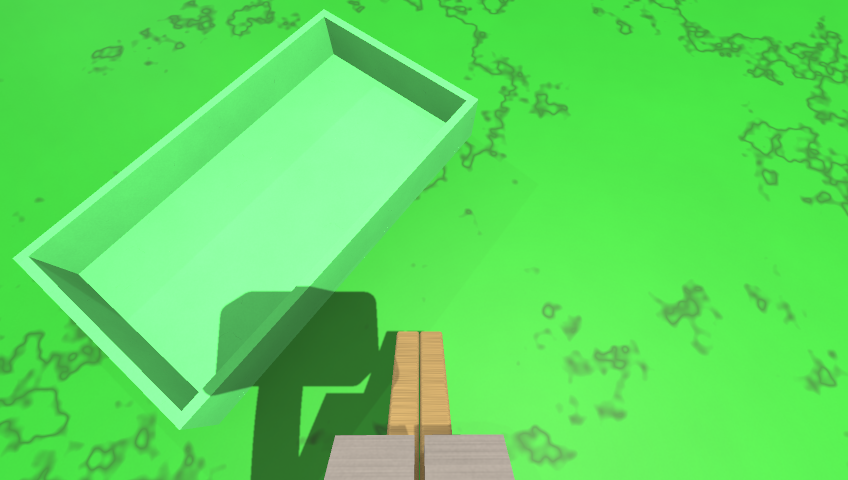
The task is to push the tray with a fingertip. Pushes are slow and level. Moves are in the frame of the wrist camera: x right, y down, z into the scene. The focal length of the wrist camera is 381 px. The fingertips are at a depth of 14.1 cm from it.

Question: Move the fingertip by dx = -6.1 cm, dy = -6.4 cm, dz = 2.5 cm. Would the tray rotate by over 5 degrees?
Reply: No.

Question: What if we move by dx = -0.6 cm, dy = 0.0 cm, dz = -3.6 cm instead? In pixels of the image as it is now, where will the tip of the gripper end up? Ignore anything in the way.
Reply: (395, 382)

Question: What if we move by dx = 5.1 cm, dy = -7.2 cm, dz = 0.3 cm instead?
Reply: (555, 154)

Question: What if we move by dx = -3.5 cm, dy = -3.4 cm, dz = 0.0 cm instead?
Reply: (324, 254)

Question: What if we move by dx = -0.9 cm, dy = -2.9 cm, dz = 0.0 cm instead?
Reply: (394, 268)

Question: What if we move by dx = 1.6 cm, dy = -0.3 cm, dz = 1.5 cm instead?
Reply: (460, 328)
